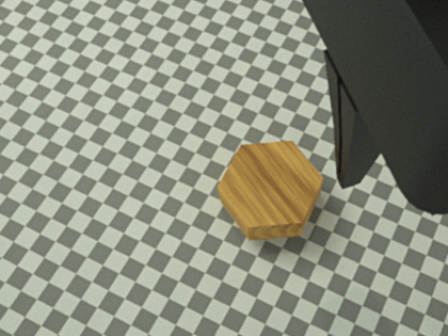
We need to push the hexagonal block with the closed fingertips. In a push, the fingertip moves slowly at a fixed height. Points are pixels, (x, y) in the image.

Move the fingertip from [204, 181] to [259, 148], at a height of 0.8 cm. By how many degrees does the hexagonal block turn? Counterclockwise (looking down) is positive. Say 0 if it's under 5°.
-21
